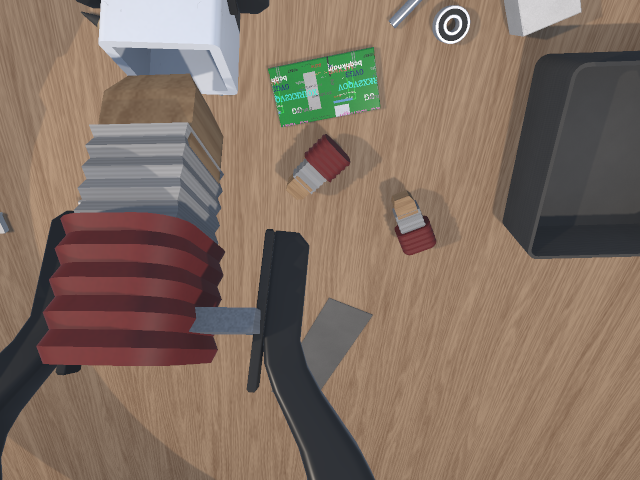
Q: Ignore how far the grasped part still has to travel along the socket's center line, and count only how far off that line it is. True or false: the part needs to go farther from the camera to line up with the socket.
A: True
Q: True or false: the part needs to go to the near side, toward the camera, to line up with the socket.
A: False
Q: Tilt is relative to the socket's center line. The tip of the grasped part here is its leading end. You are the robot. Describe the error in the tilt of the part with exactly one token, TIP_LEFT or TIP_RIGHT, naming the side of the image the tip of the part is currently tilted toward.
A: TIP_RIGHT
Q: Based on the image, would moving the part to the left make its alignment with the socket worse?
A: Yes
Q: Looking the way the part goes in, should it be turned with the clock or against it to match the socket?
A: With it
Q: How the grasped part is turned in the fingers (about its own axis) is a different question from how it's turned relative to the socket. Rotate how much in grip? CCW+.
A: -6.2°
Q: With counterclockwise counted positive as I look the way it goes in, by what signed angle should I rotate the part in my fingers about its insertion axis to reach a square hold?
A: -6.2°
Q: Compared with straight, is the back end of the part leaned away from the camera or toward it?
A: Toward the camera
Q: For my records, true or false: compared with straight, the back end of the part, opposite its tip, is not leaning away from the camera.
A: True
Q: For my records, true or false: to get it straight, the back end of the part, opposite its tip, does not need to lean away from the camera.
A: False
